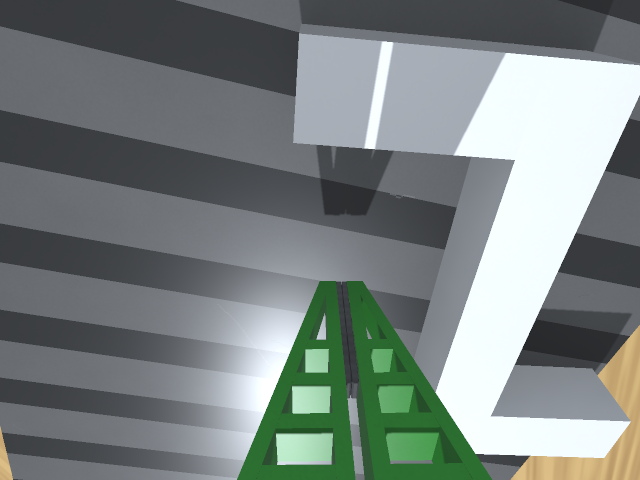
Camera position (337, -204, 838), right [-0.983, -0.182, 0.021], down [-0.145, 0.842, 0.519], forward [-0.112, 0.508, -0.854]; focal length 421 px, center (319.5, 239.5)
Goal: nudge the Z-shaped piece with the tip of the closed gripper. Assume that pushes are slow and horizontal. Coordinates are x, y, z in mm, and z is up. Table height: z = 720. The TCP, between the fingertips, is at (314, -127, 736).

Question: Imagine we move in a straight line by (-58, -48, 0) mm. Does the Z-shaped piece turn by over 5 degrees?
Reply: Yes

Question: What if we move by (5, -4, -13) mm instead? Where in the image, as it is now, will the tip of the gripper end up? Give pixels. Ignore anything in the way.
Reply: (325, 252)

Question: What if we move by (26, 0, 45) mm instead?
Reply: (230, 404)

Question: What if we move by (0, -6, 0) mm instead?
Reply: (344, 273)

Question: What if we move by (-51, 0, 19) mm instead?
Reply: (521, 353)

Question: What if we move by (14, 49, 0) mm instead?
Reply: (275, 390)

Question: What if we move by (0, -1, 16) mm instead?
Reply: (345, 322)
